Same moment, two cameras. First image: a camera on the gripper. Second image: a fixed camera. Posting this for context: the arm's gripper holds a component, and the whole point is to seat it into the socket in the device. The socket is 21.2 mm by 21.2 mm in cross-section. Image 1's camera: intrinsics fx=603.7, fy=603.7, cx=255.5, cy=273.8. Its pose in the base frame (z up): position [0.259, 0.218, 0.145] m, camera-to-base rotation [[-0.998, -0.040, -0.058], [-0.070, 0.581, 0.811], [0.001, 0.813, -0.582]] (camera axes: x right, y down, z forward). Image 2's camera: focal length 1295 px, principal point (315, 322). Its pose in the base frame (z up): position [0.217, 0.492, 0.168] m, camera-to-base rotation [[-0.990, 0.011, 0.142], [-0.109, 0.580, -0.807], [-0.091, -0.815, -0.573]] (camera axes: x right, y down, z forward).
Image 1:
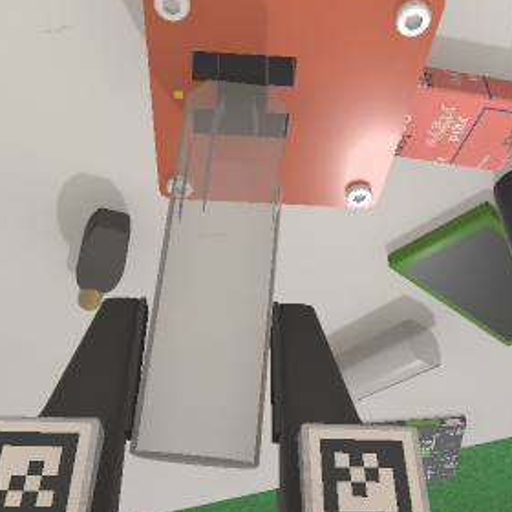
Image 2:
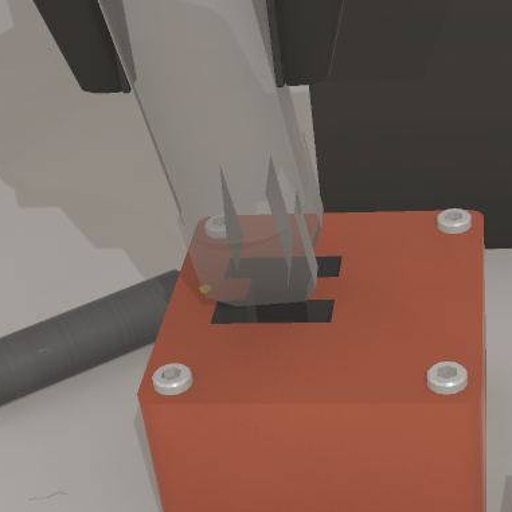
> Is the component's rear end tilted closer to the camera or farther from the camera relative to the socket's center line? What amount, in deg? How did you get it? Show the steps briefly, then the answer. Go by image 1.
Leading end at (238, 102)
50 mm back along its center line: (211, 330)
If it were straight, that would be at (234, 301)
The difference has a component of 38.2 px farther from the camera
At about 3.05 px/mm, that's 38.2 / 3.05 = 12.5 mm
Its rear end leans asin(12.5 / 50) = 14° that way, so its leading end points closer to the camera
=> farther, 14°

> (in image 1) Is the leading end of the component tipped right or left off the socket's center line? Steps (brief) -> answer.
Leading end at (238, 102)
50 mm back along its center line: (211, 330)
If it were straight, that would be at (234, 301)
The difference has a component of 23.7 px left
At about 5.83 px/mm, that's 23.7 / 5.83 = 4.1 mm
Its rear end leans asin(4.1 / 50) = 5° that way, so its leading end points right
=> right
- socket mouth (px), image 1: (241, 97)
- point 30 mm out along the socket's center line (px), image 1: (239, 202)
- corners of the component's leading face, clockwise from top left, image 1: (208, 79), (270, 86), (266, 123), (209, 117)
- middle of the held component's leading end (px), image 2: (273, 277)
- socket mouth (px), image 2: (278, 288)
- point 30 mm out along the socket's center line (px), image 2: (258, 139)
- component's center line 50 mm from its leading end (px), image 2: (203, 56)
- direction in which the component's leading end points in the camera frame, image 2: [0.19, 0.64, 0.75]
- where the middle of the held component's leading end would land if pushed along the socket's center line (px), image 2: (275, 287)
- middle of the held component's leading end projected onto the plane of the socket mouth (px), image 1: (239, 95)
